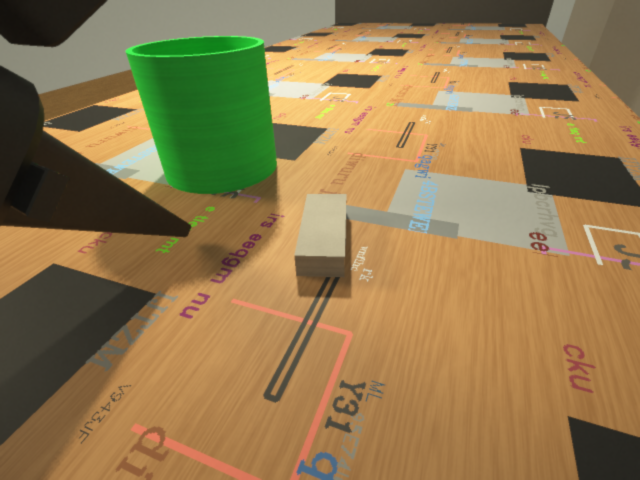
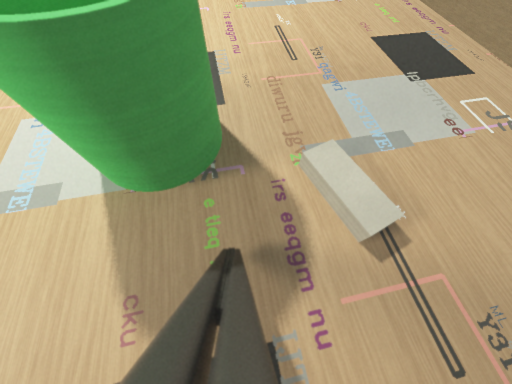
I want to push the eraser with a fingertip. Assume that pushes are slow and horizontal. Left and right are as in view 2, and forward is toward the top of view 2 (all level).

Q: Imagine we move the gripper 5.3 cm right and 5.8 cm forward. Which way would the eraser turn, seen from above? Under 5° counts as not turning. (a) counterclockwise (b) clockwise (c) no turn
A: b
